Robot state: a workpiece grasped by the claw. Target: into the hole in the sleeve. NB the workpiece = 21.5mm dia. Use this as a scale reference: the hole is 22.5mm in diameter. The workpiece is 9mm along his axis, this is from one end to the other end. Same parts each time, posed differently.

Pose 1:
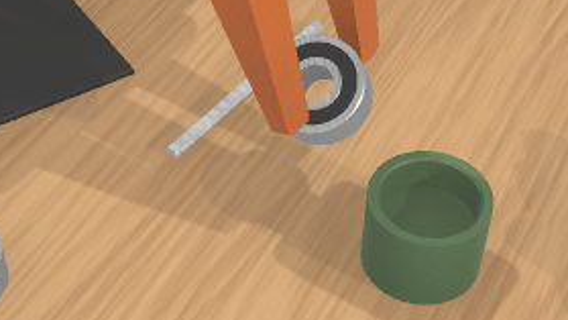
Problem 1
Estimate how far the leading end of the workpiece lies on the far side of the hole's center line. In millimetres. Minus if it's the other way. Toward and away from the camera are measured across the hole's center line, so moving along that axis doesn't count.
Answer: +12
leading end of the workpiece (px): (323, 97)
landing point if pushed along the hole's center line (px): (321, 143)

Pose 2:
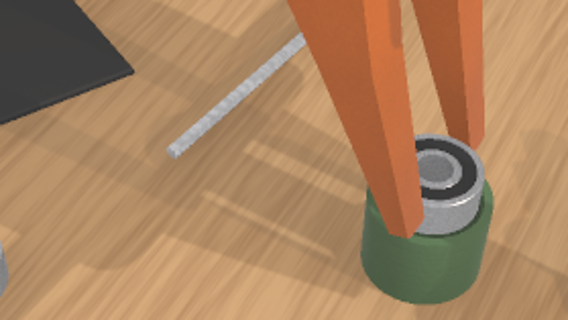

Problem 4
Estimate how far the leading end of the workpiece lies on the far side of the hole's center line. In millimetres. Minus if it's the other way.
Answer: 0
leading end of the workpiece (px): (430, 196)
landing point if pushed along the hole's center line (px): (429, 197)

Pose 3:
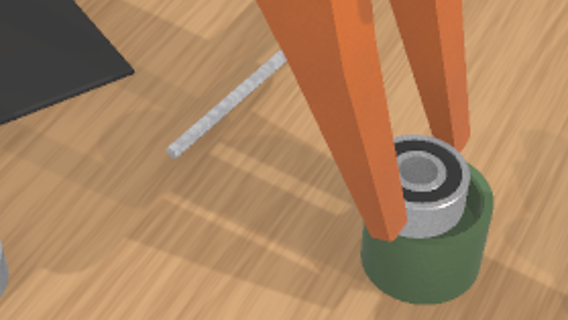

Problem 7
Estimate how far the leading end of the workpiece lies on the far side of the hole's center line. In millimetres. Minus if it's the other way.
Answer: -5
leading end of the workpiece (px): (414, 199)
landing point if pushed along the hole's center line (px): (412, 210)

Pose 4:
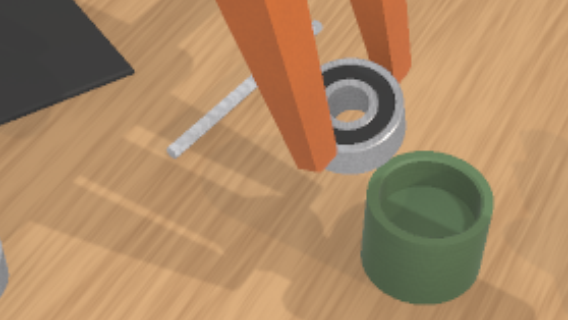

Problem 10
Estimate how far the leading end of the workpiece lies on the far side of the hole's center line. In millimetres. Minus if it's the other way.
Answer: -4
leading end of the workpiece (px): (352, 127)
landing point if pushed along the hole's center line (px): (346, 199)

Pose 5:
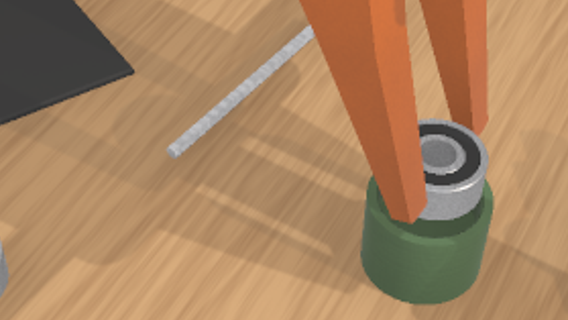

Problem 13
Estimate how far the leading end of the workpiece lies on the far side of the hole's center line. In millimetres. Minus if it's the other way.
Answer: 0
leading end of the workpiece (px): (433, 182)
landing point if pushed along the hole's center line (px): (430, 196)

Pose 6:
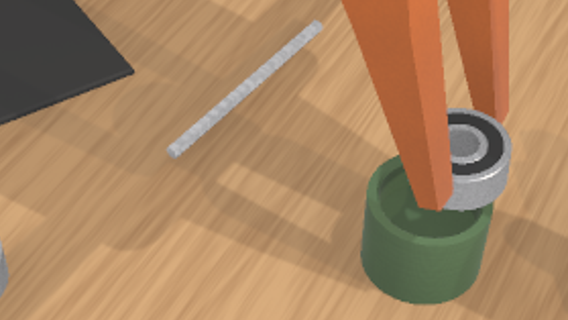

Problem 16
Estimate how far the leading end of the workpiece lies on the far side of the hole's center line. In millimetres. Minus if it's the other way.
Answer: +1
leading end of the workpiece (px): (457, 172)
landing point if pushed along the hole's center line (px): (453, 196)
